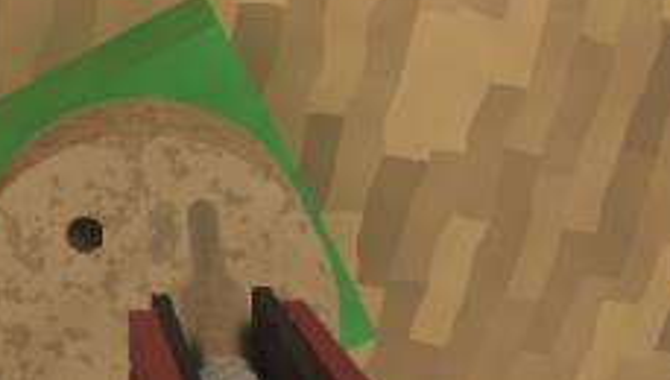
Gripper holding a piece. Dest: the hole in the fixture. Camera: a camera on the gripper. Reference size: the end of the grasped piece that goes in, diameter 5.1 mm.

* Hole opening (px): (84, 235)
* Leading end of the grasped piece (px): (202, 214)
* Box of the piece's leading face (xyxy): [186, 199, 217, 229]
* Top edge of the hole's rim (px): (84, 217)
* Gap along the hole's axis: 10.3 mm
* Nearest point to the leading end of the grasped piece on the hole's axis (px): (81, 252)
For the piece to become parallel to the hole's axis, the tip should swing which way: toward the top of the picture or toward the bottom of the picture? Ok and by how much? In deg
1° down
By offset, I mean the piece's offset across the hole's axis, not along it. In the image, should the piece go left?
Yes
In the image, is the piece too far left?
No
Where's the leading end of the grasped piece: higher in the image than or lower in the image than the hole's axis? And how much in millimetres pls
7.1 mm higher
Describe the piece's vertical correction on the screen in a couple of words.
Move it down
